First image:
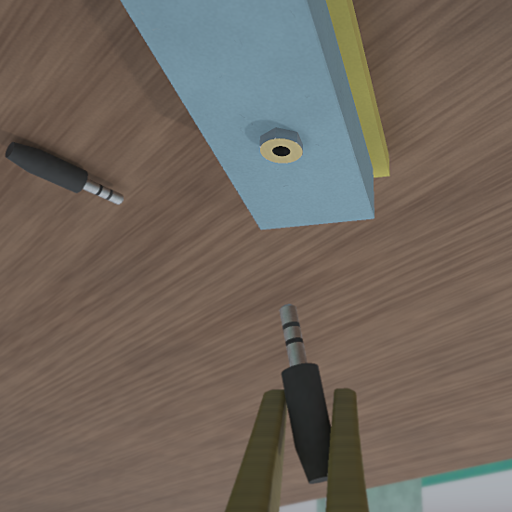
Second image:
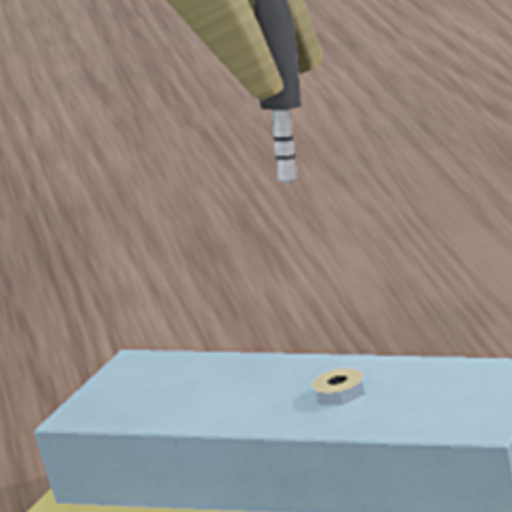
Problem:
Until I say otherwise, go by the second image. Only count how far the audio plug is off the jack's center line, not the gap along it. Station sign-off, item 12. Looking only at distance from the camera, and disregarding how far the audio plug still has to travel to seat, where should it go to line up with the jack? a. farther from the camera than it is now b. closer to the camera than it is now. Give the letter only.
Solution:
b

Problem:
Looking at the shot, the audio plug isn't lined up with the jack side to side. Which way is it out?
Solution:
Left

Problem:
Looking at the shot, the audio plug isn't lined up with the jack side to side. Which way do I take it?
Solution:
Right

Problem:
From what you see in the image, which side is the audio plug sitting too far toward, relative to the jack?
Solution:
The left

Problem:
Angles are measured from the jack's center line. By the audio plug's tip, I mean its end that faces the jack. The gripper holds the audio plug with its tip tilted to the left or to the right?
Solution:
The tip is tilted to the left.

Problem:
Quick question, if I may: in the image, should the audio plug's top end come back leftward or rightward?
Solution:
It should come back 7° leftward.

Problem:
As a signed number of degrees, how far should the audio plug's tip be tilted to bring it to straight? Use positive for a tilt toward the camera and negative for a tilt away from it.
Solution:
-9°

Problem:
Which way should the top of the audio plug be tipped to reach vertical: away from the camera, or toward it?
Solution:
toward
